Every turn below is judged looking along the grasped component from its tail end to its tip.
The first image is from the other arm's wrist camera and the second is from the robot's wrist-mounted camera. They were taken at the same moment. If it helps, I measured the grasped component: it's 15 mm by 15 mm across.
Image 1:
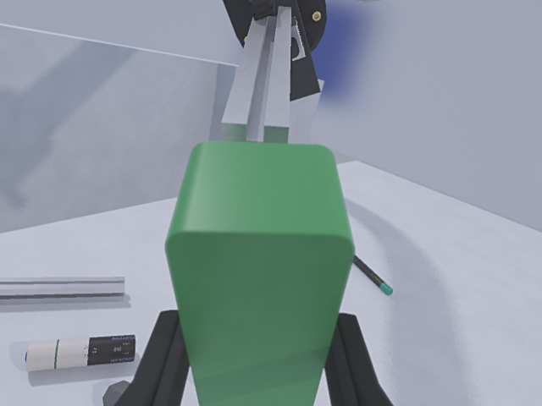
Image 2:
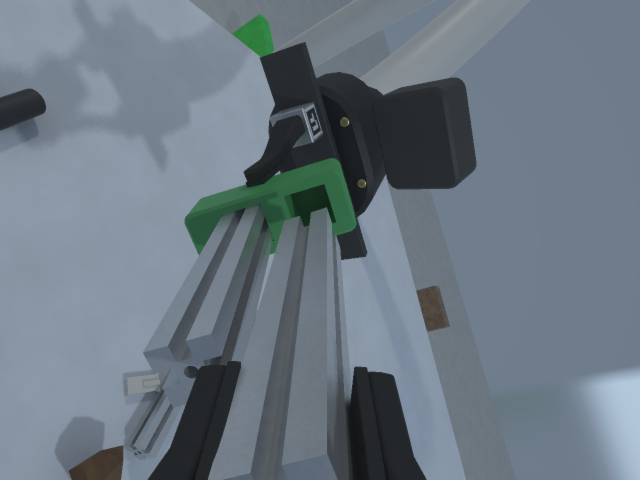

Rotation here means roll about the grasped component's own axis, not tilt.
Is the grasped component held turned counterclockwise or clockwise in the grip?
Counterclockwise

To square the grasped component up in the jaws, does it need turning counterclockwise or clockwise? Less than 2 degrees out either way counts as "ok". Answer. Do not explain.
Clockwise
